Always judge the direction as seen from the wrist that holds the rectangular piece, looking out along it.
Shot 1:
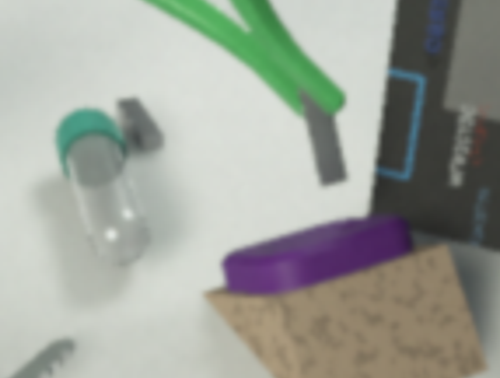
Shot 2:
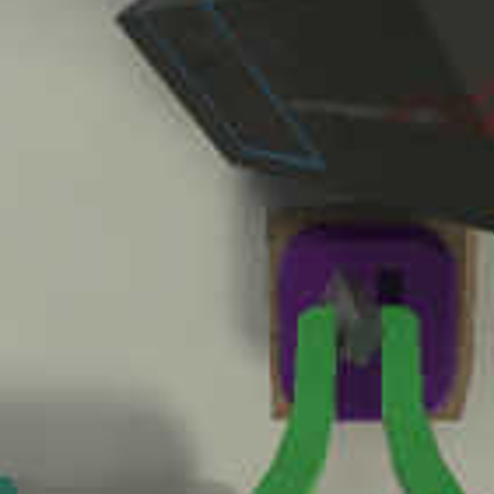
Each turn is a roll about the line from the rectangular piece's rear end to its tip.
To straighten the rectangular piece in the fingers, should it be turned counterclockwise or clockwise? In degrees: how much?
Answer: 29° counterclockwise
